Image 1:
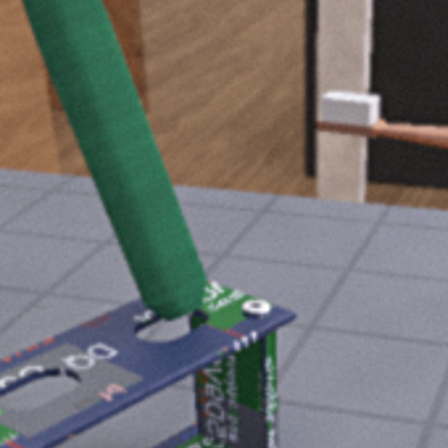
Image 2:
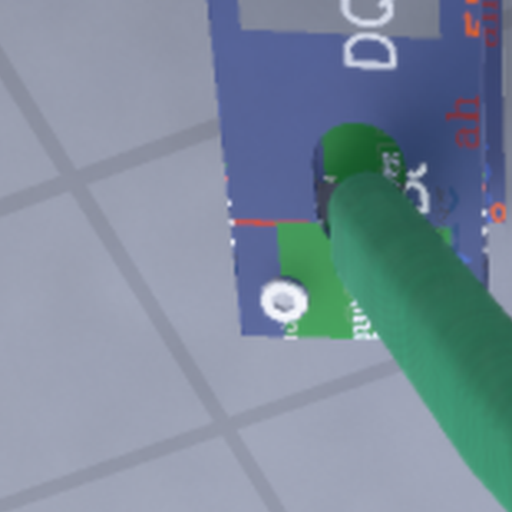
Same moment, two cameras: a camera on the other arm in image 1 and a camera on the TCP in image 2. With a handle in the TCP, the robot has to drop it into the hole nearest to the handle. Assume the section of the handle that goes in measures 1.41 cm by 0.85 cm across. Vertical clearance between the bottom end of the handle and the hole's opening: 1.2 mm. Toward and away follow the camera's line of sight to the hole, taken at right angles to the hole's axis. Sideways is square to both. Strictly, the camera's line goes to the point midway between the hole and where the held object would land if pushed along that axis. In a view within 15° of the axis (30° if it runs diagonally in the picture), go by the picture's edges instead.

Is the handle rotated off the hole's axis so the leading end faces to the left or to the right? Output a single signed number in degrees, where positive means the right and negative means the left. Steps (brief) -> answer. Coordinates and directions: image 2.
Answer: Leading end at [360, 221]
50 mm back along its center line: [498, 402]
If it were straight, that would be at [291, 450]
The difference has a component of 183.1 px to the right
At about 11.44 px/mm, that's 183.1 / 11.44 = 16.0 mm
Its back end leans asin(16.0 / 50) = 19° that way, so its leading end points to the left
Answer: -19
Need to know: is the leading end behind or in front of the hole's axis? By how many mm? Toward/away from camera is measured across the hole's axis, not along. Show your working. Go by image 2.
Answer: Image 2: leading end at [360, 221], hole at [360, 189]
Image 1: leading end at [184, 312], hole at [171, 323]
Let g be the gap along the axis, d the offset away from image 2's camera, and s the offset to the right in image 2
s ≈ 0.9 mm
In image 2 it looks 3.4 mm out along the axis: 0.41 g + 0.91 d - 0.01 s = 3.4
In image 1 it looks 2.0 mm out along the axis: 0.9 g + 0.17 d + 0.4 s = 2.0
Solving: g = 1.2 mm, d = 3.2 mm
Answer: Behind, 3.2 mm
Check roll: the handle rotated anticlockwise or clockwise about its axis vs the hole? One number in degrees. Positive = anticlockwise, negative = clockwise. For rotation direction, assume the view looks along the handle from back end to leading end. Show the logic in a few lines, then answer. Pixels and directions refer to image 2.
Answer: Across its leading end, its midline runs from [337, 224] to [382, 218]
Matched to the hole, that would run from [337, 223] to [382, 219]
So it's rolled about 1° anticlockwise
Answer: 1
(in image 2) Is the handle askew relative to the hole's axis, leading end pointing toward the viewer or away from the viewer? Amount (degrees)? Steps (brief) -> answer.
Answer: Leading end at [360, 221]
50 mm back along its center line: [498, 402]
If it were straight, that would be at [291, 450]
The difference has a component of 85.5 px toward the viewer
At about 9.62 px/mm, that's 85.5 / 9.62 = 8.9 mm
Its back end leans asin(8.9 / 50) = 10° that way, so its leading end points away from the viewer
Answer: Away, 10°
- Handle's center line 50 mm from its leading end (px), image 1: [74, 34]
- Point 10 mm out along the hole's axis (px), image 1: [167, 273]
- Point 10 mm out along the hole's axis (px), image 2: [349, 226]
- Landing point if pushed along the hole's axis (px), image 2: [361, 217]
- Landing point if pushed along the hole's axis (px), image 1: [184, 318]
